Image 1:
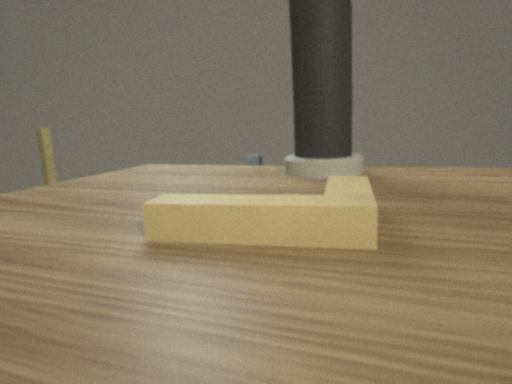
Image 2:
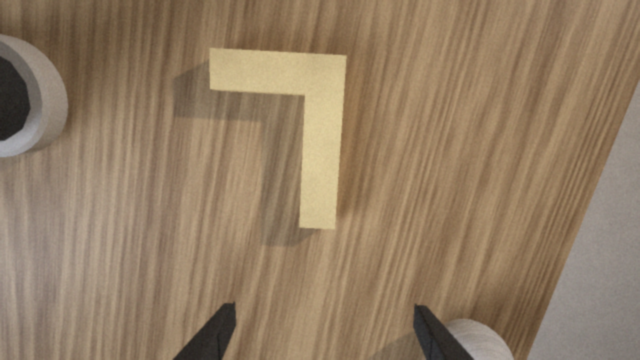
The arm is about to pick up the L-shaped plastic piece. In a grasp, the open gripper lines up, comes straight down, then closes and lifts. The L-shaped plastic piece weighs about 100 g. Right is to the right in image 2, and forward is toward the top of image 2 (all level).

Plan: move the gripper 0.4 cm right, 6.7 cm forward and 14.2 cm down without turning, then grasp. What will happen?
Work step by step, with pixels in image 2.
Open fingertips: (288, 115) and (374, 115)
Their height above the table: 1.4 cm
Way in: clear.
The fingers overlap it by 0.8 cm from their tips.
Width at the pads: 2.7 cm
Once gripped, the pads press on it head-on.
Weight: about 100 g
Center of mass: (301, 120), 1.7 cm horizontally from the middle of where it's gripped
The pads can hold that.
Answer: It's held firmly, and lifts cleanly.
